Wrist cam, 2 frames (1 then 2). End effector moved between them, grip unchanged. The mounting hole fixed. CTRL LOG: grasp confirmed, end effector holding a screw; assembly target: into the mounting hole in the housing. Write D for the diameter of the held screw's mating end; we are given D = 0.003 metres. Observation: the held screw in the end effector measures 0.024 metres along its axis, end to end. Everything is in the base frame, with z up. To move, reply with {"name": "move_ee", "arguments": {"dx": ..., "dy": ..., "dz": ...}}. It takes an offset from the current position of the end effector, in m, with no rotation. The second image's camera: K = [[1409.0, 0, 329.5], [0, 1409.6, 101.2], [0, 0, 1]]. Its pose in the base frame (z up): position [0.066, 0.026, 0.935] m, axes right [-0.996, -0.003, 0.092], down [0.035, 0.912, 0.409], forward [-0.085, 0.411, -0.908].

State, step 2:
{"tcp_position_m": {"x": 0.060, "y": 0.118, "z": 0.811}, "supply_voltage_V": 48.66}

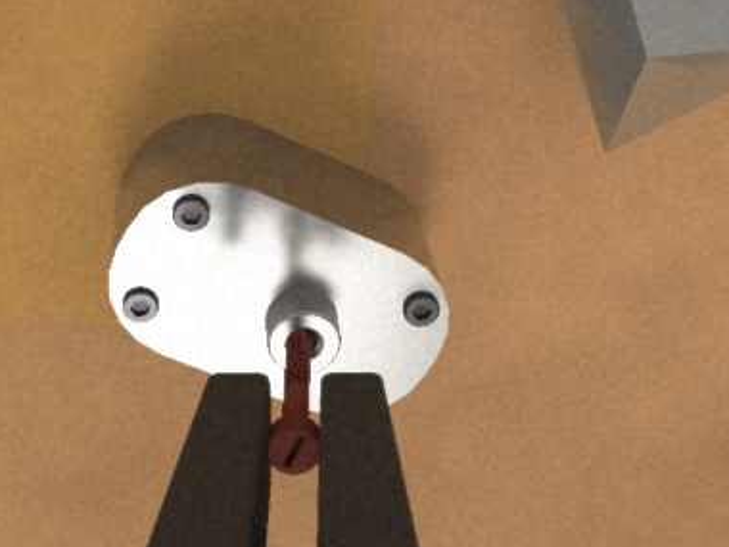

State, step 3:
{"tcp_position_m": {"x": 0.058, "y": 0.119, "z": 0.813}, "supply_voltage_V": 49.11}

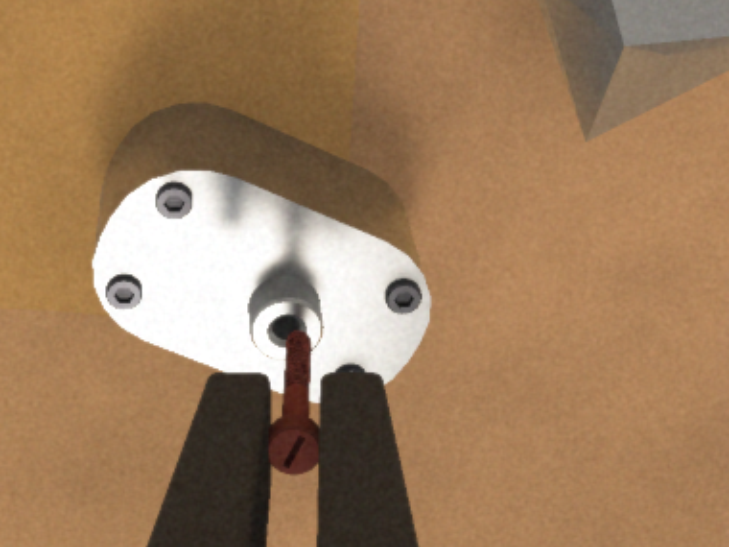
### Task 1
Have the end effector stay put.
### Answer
{"name": "move_ee", "arguments": {"dx": 0.000, "dy": 0.000, "dz": 0.000}}
